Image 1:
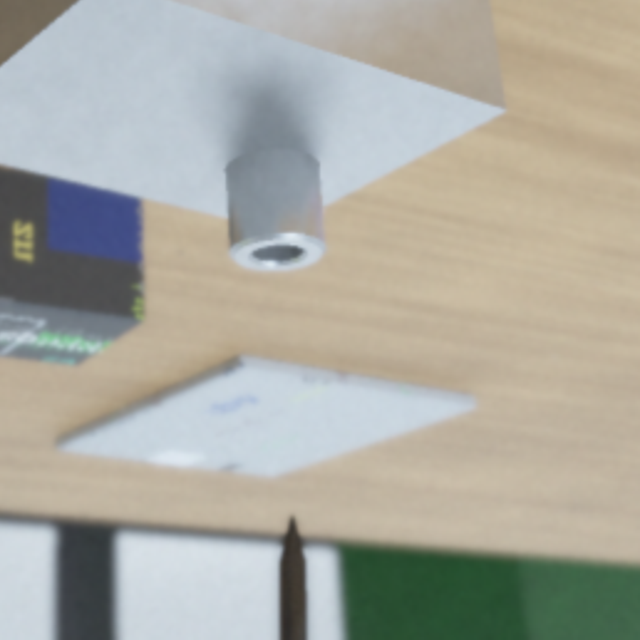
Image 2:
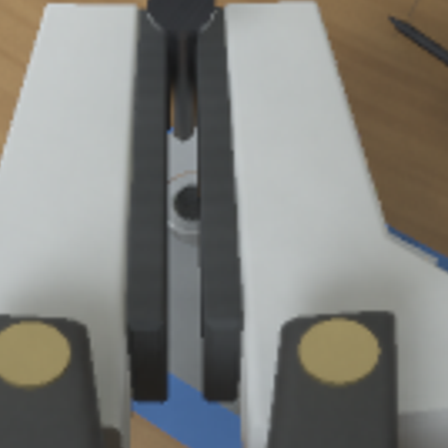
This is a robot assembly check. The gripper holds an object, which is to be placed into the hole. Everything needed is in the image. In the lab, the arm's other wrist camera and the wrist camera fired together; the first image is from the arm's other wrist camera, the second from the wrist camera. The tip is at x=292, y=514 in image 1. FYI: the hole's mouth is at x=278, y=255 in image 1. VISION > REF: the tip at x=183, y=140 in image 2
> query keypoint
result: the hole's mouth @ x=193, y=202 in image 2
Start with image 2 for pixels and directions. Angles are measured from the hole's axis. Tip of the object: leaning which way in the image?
Left

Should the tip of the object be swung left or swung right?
It should be swung right.

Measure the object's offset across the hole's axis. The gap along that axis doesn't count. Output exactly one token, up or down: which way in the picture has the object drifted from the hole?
up

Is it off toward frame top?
Yes

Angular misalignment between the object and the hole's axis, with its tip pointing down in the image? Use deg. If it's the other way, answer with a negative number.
+4

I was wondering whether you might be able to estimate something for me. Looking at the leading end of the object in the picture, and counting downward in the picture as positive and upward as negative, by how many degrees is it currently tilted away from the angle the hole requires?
+4°

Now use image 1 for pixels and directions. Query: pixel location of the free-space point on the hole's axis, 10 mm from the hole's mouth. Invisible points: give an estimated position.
x=285, y=368

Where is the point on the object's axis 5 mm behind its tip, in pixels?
x=293, y=580

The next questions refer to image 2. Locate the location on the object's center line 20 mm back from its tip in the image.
x=182, y=66

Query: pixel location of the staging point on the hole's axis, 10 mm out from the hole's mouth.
x=188, y=184

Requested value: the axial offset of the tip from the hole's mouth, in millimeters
21.5

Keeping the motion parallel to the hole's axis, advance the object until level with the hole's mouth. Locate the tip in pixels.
x=193, y=185

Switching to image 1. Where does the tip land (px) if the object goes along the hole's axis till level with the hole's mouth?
x=275, y=264

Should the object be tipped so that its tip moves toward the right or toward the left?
Its tip should move toward the left.

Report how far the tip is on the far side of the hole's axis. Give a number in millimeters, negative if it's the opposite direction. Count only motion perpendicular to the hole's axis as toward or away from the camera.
+2.2
